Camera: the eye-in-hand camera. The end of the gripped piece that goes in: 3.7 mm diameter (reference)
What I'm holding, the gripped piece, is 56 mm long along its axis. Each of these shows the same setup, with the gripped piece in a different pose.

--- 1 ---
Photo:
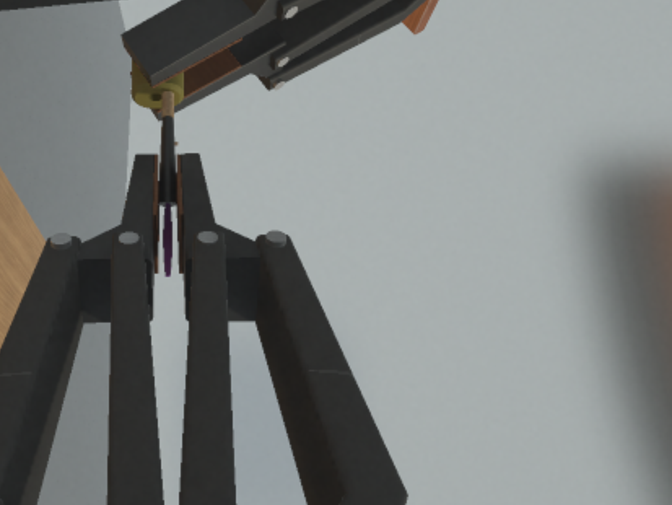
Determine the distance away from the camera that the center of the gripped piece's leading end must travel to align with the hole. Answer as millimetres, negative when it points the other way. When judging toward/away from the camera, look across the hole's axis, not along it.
3
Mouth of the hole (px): (155, 97)
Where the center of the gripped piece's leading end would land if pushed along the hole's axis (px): (167, 92)

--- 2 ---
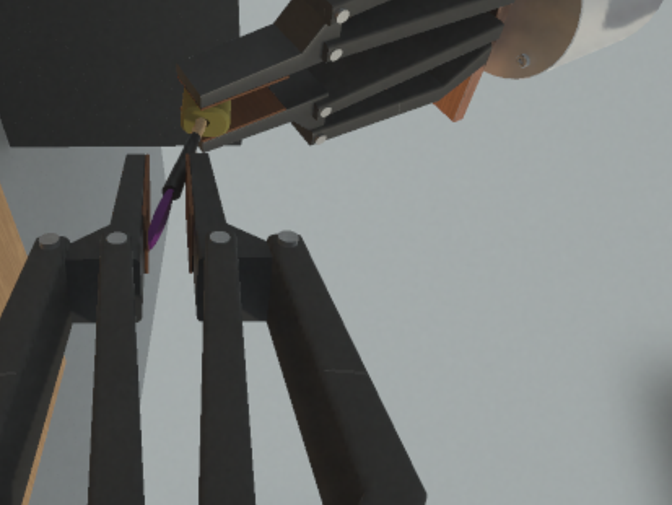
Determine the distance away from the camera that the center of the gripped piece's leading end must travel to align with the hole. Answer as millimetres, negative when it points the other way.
1
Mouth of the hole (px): (203, 122)
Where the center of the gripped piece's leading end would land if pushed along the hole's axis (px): (201, 120)

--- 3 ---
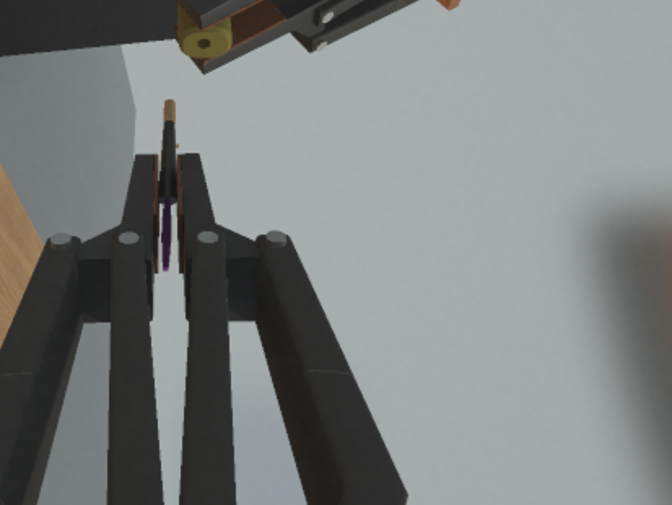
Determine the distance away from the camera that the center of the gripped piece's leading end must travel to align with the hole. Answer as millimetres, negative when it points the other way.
-13
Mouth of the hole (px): (203, 43)
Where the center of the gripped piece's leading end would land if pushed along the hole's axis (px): (169, 73)

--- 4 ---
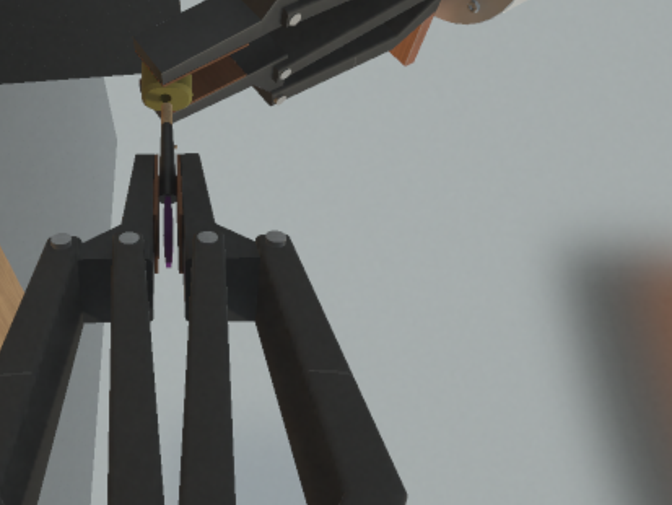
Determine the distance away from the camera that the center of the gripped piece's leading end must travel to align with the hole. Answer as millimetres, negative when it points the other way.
-1
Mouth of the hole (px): (165, 98)
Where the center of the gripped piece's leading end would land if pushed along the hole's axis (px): (166, 100)

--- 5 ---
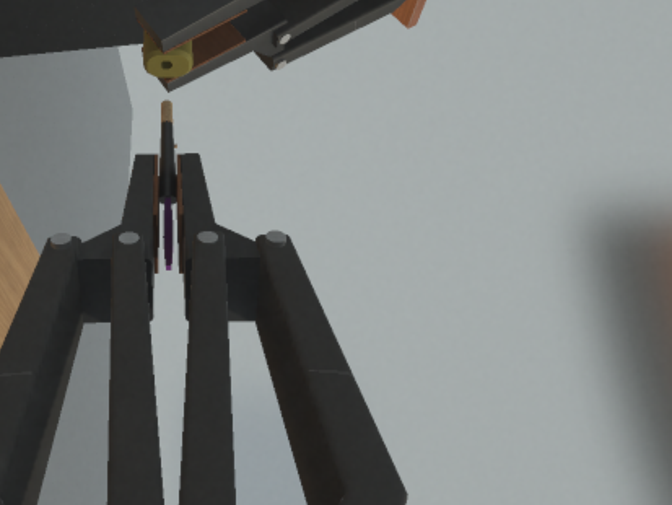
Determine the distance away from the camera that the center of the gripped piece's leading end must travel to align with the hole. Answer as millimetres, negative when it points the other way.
0
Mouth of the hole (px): (166, 65)
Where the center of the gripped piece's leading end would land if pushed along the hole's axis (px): (166, 65)

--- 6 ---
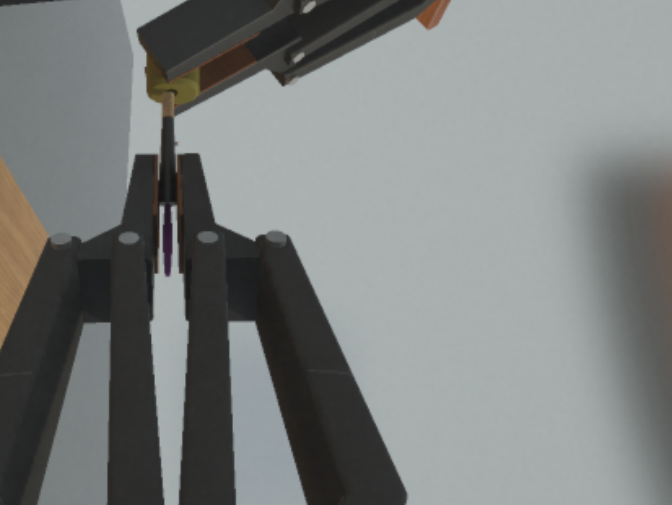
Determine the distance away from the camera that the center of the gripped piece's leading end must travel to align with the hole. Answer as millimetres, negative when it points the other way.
0
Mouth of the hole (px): (171, 92)
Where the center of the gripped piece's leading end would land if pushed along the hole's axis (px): (167, 92)

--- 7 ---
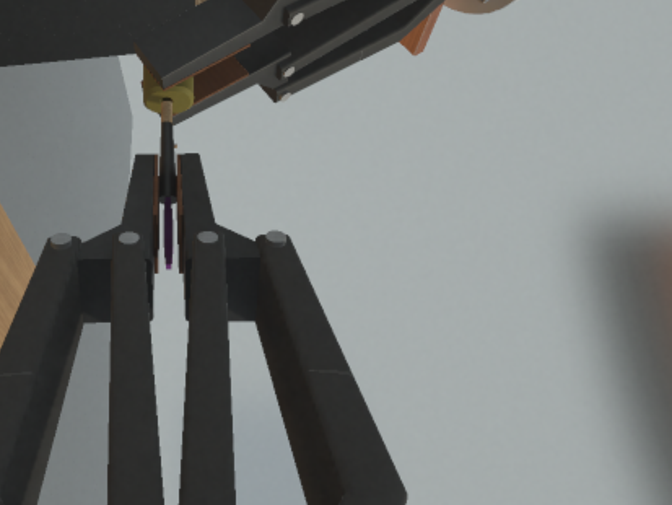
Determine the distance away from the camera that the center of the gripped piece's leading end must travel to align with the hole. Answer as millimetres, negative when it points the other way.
0
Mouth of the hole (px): (166, 101)
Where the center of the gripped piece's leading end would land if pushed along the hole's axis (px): (166, 101)
